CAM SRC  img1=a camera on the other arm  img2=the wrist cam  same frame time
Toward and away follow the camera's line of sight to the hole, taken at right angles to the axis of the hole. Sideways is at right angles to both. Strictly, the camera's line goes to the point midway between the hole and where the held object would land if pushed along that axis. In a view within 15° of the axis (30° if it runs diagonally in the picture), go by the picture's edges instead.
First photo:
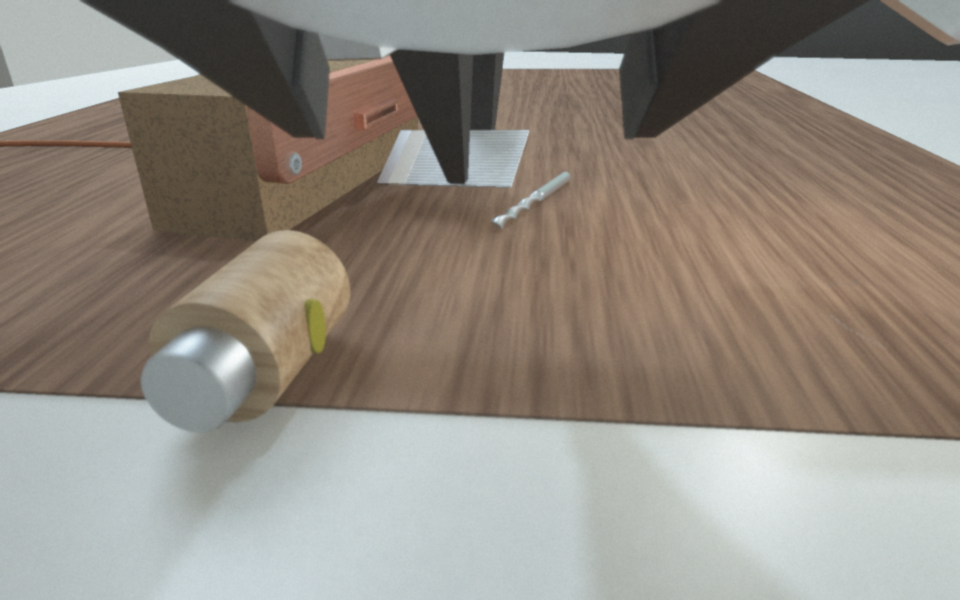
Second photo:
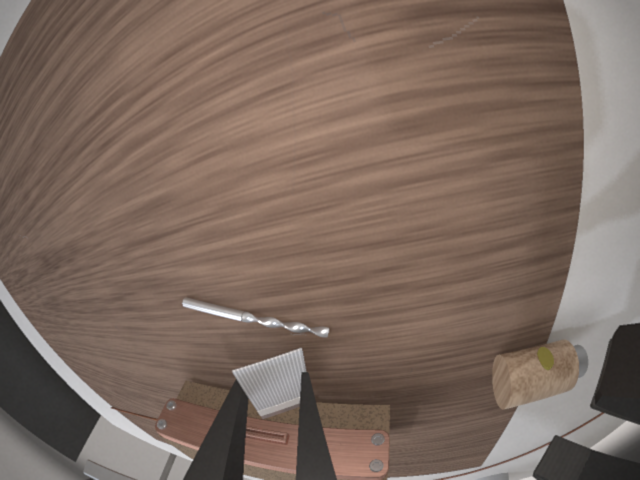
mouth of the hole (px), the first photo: (382, 113)
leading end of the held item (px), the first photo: (389, 157)
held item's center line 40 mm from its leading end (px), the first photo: (503, 158)
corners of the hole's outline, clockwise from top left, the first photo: (367, 117), (396, 104), (397, 110), (367, 124)
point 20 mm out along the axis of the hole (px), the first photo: (437, 116)
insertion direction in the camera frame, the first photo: [-0.96, -0.12, 0.26]
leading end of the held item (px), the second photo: (287, 409)
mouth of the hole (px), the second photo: (257, 432)
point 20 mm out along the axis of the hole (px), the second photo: (243, 415)
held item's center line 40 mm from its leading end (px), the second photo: (270, 368)
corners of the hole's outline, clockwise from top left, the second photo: (234, 425), (283, 435), (282, 438), (233, 429)
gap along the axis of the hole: 0.75 cm
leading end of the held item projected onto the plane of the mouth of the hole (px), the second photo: (290, 416)
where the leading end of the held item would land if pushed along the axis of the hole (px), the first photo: (369, 155)

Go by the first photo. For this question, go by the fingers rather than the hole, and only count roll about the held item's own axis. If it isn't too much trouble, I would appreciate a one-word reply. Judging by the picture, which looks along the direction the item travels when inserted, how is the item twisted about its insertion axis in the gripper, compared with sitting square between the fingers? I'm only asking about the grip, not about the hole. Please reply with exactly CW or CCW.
CCW

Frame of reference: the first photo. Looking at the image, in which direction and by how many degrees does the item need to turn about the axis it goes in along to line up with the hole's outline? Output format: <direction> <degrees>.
clockwise 31

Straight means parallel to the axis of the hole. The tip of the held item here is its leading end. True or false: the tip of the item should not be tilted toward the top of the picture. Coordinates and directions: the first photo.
False

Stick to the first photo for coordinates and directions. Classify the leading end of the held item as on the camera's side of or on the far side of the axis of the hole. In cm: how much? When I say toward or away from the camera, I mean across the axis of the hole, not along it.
camera's side, 1.05 cm

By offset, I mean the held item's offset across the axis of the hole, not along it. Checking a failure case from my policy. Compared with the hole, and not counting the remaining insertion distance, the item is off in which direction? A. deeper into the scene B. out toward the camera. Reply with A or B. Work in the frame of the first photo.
B

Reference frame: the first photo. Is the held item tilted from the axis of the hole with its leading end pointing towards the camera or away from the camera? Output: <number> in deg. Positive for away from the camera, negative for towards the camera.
5

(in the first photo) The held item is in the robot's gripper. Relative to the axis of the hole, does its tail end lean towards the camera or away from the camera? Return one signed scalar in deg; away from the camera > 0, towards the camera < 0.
-5
